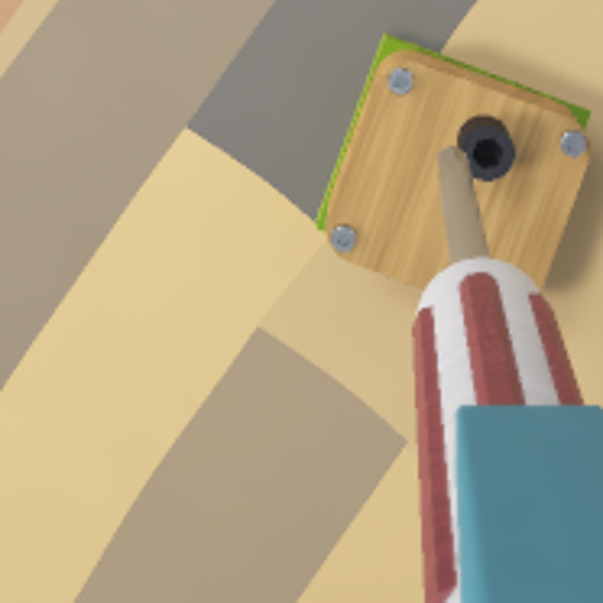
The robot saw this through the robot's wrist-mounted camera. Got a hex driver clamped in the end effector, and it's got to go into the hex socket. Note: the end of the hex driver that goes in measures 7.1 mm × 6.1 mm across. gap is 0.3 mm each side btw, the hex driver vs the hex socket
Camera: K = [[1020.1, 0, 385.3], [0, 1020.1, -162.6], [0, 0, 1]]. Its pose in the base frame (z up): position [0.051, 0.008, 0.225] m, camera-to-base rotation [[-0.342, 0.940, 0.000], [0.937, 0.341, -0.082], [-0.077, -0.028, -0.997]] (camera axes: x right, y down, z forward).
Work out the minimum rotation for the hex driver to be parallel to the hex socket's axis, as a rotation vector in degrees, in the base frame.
[0, -1, 0]

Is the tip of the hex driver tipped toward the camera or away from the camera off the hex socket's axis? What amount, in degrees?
0.9° toward

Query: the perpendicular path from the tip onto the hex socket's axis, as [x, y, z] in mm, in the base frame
[0.6, 10.6, -1.0]

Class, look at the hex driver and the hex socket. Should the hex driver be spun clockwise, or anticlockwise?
clockwise

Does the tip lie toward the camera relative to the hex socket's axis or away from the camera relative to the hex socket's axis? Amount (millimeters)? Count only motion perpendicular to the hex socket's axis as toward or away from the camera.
7 mm toward

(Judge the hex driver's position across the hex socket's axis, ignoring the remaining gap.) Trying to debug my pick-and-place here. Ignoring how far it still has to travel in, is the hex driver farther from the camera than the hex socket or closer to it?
Closer

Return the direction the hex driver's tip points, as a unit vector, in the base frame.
[-0.02, -0.09, -1.00]

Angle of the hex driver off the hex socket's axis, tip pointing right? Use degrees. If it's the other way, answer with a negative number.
0.9

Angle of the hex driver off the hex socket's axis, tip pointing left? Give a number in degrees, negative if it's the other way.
-0.9
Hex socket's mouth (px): [487, 153]
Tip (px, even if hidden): [452, 160]
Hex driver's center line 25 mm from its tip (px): [459, 203]
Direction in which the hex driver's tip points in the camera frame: [0.00, -0.02, 1.00]
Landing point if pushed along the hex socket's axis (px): [446, 136]
